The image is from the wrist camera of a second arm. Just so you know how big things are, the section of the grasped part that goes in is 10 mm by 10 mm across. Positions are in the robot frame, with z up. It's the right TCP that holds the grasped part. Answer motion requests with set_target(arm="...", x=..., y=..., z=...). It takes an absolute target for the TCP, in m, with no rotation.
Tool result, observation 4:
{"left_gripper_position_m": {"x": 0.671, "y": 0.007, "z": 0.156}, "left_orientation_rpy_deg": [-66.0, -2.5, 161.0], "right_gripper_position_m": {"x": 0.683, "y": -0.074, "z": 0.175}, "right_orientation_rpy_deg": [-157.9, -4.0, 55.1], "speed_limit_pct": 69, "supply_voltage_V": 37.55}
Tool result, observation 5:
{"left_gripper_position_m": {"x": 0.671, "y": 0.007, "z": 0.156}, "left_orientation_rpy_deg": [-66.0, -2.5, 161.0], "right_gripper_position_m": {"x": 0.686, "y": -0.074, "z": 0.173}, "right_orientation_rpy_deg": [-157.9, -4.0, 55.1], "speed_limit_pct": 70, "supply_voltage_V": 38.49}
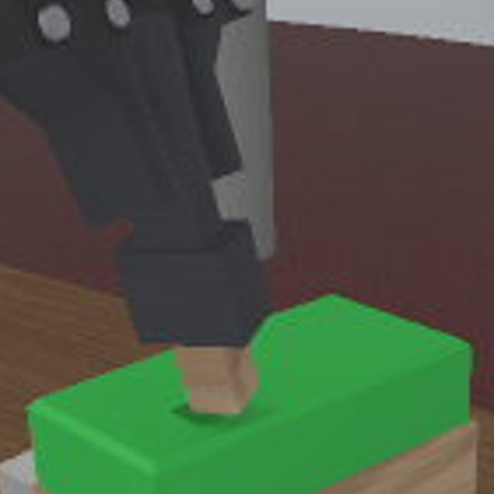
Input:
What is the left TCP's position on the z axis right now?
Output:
0.156
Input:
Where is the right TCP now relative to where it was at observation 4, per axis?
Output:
{"x": 0.003, "y": 0.000, "z": -0.002}
